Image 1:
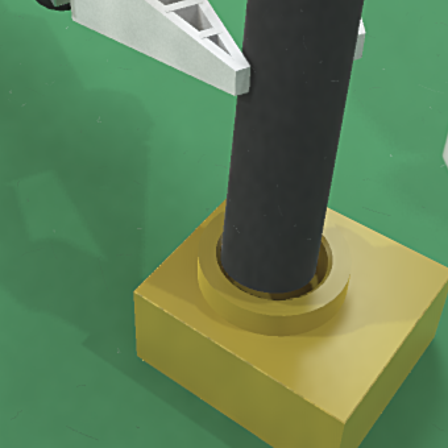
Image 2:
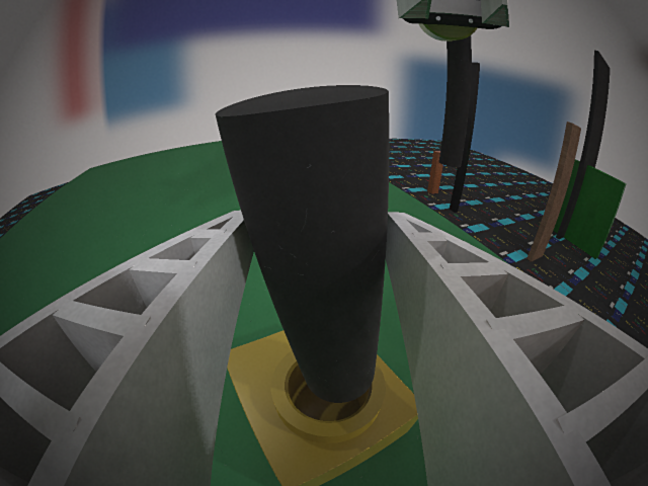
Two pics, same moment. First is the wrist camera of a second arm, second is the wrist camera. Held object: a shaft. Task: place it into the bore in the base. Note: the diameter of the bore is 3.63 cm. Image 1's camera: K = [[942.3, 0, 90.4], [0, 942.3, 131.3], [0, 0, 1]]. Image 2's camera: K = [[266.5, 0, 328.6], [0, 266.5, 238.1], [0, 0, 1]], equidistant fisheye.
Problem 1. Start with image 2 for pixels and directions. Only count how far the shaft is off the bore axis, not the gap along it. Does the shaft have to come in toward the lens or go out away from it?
in

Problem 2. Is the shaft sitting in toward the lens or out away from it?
out

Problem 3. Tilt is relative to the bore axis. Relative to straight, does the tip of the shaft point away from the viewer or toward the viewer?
away

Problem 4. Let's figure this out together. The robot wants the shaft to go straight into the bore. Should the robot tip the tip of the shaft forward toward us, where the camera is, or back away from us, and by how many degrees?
Forward toward us, 7.5 degrees.

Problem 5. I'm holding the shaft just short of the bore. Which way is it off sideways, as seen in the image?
Right.

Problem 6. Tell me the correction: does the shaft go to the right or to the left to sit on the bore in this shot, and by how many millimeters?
To the left, 4.4 millimeters

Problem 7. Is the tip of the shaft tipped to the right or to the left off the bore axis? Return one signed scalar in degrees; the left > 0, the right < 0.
-5.8

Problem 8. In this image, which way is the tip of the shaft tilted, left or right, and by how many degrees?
Right, 5.8 degrees
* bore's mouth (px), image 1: [273, 254]
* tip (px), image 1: [268, 260]
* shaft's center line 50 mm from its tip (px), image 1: [285, 134]
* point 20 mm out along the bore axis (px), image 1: [277, 213]
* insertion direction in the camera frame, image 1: [0.06, 0.74, 0.67]
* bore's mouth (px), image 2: [328, 383]
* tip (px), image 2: [339, 370]
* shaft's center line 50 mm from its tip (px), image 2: [329, 302]
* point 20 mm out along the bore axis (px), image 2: [329, 360]
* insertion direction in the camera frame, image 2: [-0.02, 0.86, 0.51]
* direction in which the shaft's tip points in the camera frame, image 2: [0.09, 0.79, 0.61]
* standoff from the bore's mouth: 4.1 mm
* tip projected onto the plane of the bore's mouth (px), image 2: [338, 374]
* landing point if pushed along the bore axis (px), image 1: [267, 268]

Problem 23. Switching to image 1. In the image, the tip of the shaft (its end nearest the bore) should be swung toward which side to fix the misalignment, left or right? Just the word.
right

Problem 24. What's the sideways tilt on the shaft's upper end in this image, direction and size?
Right, 1.8°
